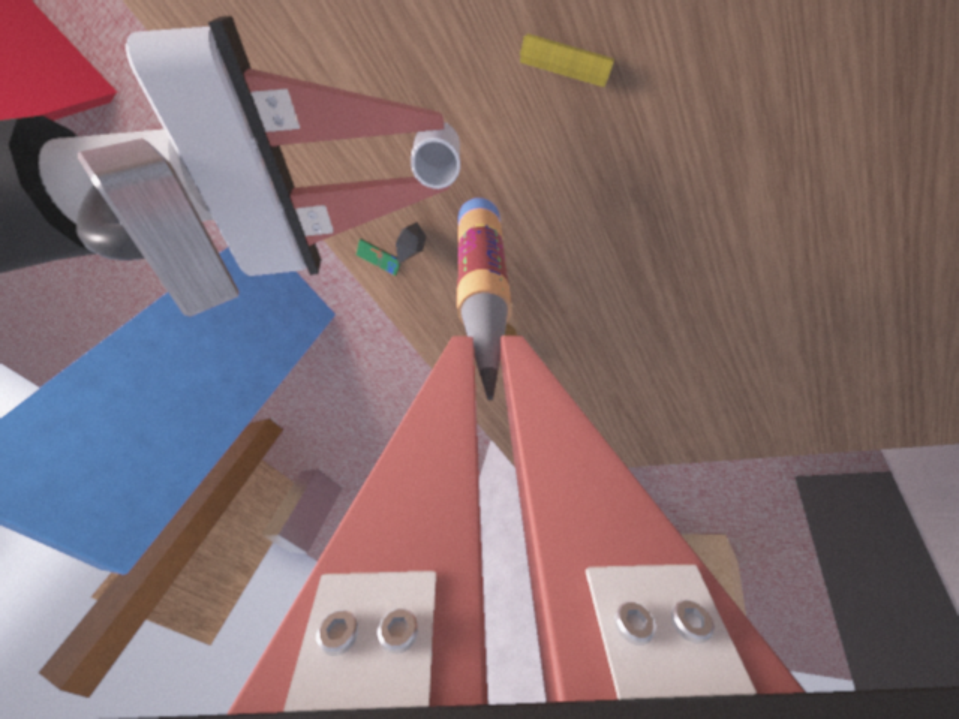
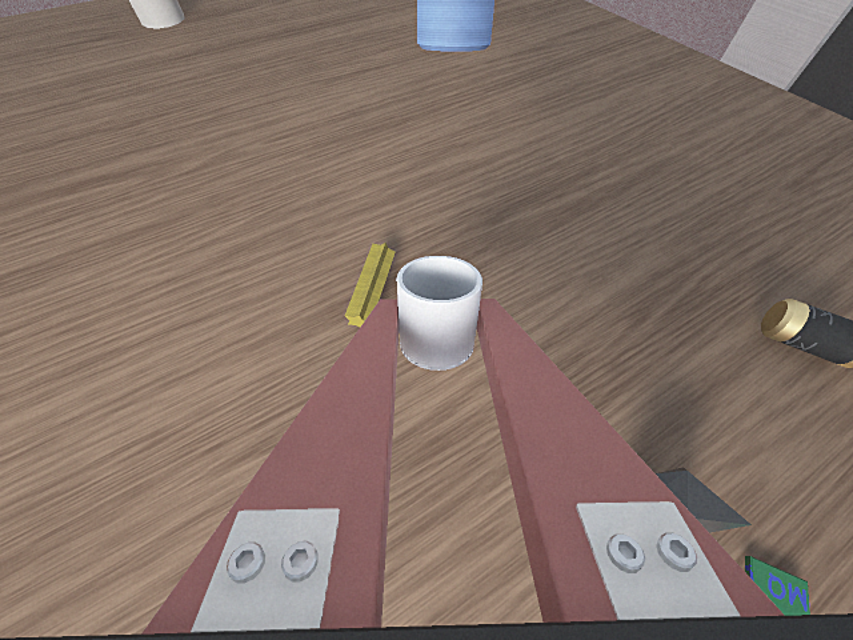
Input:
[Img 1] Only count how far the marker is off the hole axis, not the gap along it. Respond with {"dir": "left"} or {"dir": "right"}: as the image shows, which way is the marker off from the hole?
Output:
{"dir": "right"}
